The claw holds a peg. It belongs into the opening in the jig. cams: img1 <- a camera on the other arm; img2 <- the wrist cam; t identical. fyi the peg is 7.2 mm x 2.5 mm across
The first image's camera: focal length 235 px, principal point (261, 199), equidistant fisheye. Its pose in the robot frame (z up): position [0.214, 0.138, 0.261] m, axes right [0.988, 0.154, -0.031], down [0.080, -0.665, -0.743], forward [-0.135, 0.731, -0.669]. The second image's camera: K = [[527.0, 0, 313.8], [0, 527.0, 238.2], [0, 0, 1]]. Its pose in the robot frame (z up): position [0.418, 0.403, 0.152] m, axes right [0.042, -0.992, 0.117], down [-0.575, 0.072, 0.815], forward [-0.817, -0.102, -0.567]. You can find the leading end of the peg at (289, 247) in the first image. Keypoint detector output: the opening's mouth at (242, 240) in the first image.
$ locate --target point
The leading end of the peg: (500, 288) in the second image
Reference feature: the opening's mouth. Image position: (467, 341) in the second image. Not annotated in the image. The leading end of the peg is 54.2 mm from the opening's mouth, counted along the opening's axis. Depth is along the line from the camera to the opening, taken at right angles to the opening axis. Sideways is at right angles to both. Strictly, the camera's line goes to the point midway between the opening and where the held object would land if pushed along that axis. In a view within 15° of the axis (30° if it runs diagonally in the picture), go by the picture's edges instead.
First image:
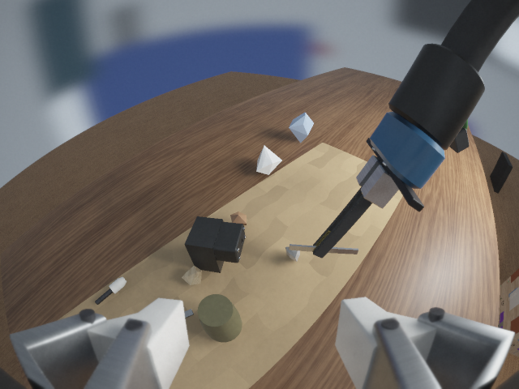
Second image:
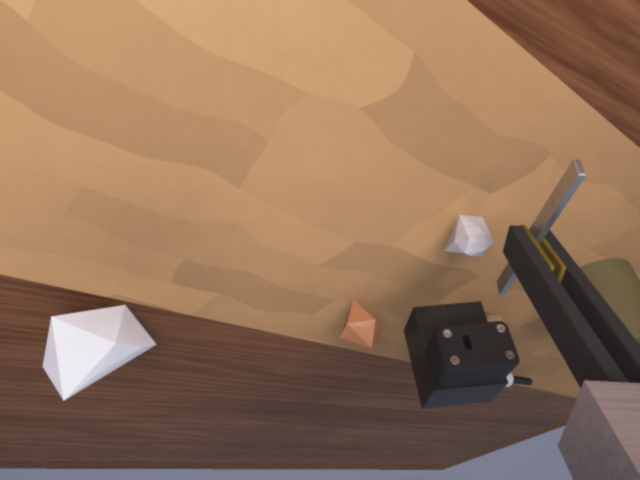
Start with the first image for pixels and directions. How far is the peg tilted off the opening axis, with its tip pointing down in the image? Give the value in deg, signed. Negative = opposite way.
0
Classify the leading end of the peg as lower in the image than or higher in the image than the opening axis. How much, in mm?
1.5 mm lower
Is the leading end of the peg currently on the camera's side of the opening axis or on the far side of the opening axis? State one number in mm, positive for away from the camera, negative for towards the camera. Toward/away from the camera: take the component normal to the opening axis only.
1.1
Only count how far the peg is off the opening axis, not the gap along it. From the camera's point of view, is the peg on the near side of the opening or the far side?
The far side.
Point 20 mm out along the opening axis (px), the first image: (259, 242)
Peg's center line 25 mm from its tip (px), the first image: (311, 248)
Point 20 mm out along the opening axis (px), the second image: (478, 325)
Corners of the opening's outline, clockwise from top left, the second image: (461, 335), (468, 334), (472, 348), (466, 349)
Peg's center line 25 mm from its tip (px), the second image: (519, 258)
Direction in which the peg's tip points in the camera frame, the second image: [-0.04, 0.57, 0.82]
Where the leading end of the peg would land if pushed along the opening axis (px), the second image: (466, 338)
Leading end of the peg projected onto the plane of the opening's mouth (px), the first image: (242, 242)
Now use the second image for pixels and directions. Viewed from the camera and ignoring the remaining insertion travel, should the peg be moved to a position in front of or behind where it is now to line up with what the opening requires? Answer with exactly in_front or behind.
in_front
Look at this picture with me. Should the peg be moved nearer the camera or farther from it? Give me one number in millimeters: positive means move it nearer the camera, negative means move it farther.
+1.6 mm
